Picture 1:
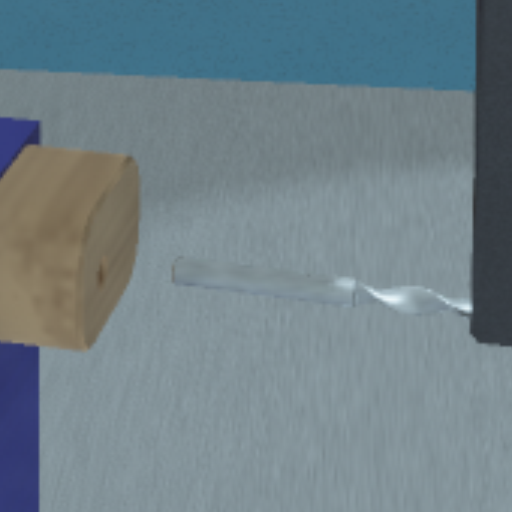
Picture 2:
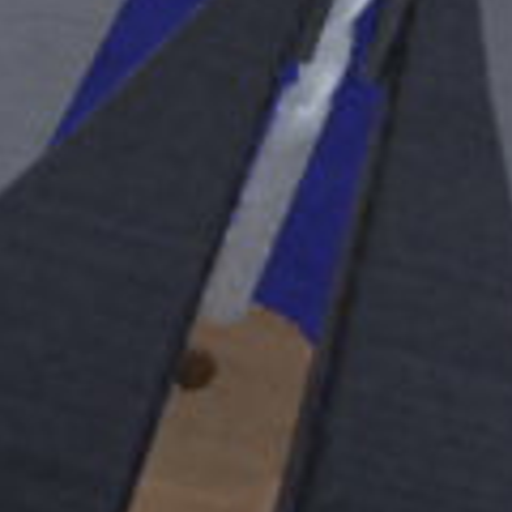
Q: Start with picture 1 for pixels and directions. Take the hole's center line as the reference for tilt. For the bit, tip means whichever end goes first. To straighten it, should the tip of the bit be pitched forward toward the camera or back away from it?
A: The tip should be pitched forward toward the camera.
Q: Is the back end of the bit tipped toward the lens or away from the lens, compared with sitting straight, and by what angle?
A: Toward the lens, 2°
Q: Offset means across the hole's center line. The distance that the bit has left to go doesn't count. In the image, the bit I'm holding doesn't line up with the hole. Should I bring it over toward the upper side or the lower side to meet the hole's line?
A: lower
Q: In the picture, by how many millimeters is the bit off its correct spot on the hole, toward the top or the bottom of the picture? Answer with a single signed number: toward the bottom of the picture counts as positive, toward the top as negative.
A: -1.5 mm
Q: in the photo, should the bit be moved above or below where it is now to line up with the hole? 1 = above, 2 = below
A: 2
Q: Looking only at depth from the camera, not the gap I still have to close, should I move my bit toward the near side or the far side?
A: Toward the far side.
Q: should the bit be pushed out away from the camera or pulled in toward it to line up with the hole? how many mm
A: pushed out away from the camera, 1.5 mm
